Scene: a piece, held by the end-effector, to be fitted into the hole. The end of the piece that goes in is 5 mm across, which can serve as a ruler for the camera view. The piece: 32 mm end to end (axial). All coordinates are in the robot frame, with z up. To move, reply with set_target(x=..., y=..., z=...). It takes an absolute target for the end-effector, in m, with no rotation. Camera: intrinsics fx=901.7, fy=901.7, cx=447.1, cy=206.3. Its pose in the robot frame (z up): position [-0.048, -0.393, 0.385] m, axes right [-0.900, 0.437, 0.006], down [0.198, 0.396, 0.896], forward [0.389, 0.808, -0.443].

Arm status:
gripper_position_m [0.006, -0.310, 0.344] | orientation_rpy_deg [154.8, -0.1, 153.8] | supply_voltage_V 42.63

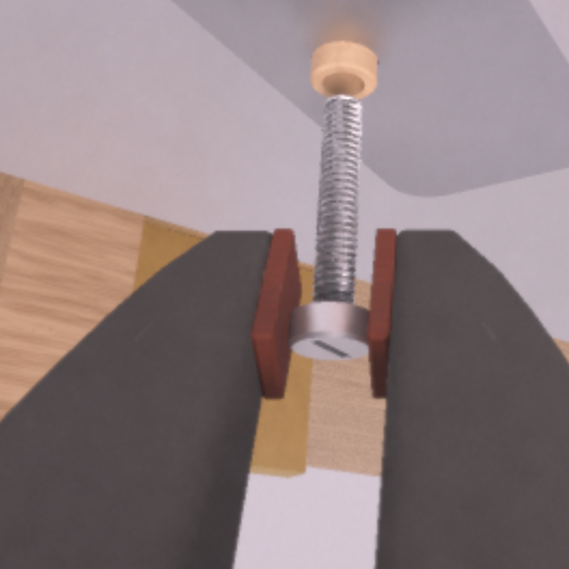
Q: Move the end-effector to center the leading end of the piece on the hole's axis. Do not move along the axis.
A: set_target(x=0.006, y=-0.310, z=0.344)
